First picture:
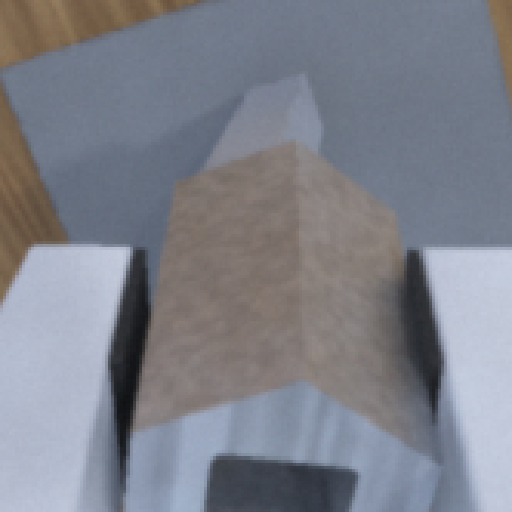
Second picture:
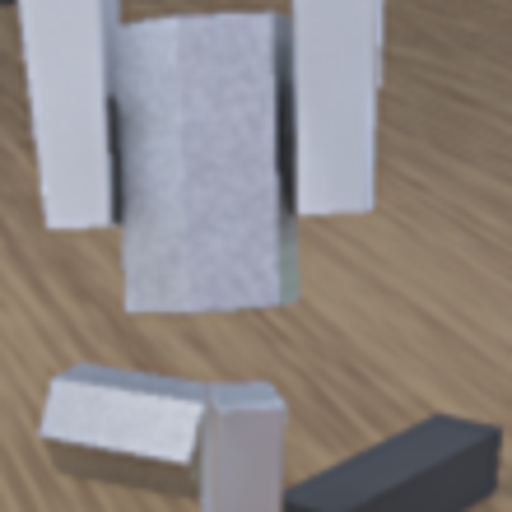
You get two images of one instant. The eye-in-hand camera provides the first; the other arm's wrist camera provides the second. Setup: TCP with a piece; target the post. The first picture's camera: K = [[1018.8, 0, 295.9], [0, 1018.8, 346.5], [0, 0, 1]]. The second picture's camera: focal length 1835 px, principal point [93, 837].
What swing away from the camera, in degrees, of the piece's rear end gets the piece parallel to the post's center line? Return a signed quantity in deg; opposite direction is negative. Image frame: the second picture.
-12
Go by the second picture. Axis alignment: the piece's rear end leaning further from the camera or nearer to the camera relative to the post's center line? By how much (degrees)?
further, 12°
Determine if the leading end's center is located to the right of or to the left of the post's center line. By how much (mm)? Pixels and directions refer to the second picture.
left, 4.5 mm
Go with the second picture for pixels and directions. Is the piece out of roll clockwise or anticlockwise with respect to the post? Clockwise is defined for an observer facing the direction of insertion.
clockwise
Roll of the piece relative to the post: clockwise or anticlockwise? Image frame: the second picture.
clockwise
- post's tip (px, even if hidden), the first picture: [244, 217]
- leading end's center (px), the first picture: [276, 249]
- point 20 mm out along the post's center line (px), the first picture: [218, 286]
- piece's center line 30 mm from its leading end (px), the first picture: [275, 468]
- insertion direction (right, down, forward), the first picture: [0.07, -0.42, 0.90]
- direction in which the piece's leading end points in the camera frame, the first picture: [-0.01, -0.60, 0.80]
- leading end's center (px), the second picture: [213, 307]
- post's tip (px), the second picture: [244, 393]
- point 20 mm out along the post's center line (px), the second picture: [250, 242]
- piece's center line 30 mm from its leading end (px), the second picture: [205, 61]
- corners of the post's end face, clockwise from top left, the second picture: [209, 385], [267, 381], [281, 400], [221, 404]
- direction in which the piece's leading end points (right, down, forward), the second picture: [0.06, 0.94, 0.33]
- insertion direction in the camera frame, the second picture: [0.01, 0.85, 0.53]
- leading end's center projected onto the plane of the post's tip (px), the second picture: [211, 393]
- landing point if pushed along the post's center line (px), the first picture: [286, 213]
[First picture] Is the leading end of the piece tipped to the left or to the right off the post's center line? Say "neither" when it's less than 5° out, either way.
left
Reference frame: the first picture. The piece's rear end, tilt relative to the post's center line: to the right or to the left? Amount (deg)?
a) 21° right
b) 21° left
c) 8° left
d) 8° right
d
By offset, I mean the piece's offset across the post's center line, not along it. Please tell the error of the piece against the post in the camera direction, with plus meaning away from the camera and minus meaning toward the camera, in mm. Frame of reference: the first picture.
-2.0 mm
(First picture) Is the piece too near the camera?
Yes
